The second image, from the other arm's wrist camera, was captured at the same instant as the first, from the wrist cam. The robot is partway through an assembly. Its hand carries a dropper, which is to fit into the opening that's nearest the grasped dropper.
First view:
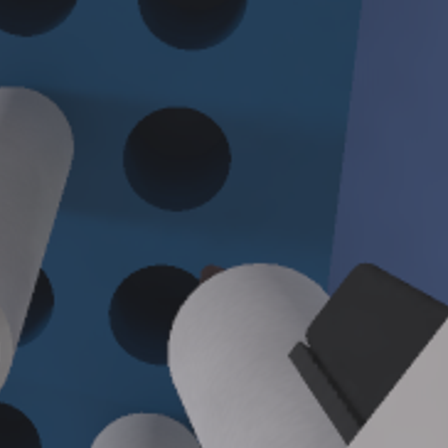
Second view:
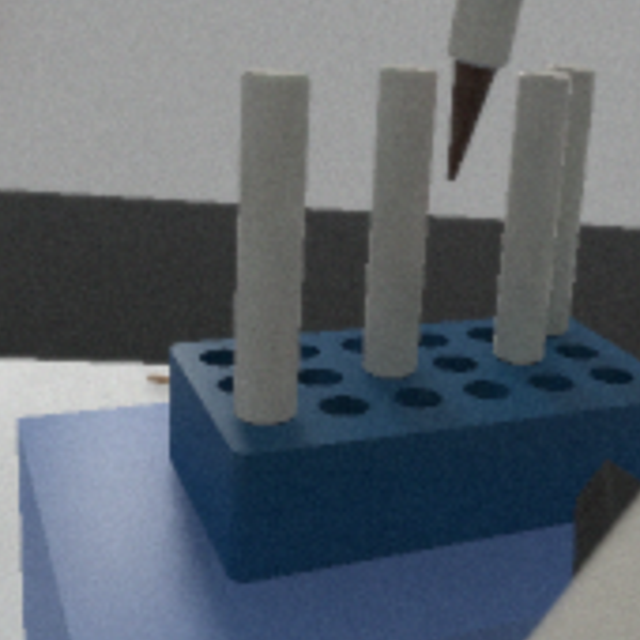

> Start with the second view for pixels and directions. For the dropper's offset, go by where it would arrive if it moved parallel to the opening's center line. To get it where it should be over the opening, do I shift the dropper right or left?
left

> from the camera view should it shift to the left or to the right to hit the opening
to the left

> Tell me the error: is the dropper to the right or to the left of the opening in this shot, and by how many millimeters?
To the right, 3.8 millimeters

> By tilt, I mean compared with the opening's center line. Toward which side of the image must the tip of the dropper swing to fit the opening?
Right

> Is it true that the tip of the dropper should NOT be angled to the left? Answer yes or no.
yes

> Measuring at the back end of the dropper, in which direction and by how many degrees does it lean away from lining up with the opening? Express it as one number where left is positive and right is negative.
-7°

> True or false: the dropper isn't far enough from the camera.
True

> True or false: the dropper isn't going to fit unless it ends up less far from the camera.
False

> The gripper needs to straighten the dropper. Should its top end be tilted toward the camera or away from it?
away

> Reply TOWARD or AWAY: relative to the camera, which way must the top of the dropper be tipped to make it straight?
AWAY
